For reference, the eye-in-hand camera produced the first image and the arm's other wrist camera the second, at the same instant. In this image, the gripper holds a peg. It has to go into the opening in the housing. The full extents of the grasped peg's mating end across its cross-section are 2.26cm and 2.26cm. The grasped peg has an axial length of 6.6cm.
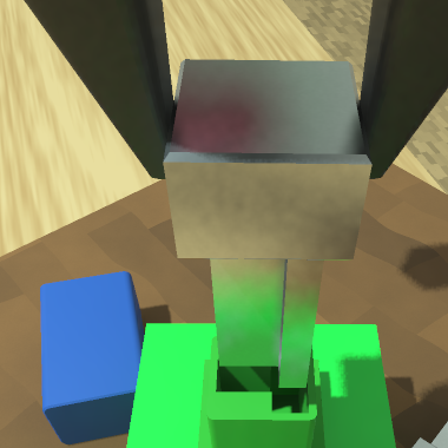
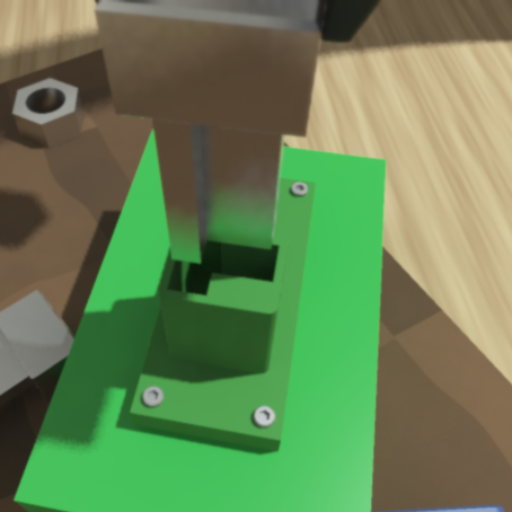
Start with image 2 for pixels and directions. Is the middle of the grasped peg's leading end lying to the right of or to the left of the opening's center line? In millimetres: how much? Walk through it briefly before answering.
Tip at [227, 228], opening at [227, 255]
Gap along the axis ≈ 10.6 mm
Pushed straight in, it lands at [227, 254]
Its miss has a component of 0.4 px to the right
Scale that way ≈ 3.85 px/mm
Offset = 0.4 / 3.85 = 0.1 mm
Final answer: right, 0.1 mm
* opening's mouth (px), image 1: [261, 375]
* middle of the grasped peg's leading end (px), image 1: [262, 353]
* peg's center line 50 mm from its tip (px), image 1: [265, 188]
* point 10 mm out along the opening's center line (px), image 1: [262, 353]
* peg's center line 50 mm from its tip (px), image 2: [226, 49]
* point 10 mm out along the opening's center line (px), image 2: [227, 232]
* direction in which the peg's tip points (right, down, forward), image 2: [0.01, 0.56, 0.83]
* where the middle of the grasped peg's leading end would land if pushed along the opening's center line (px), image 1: [261, 376]
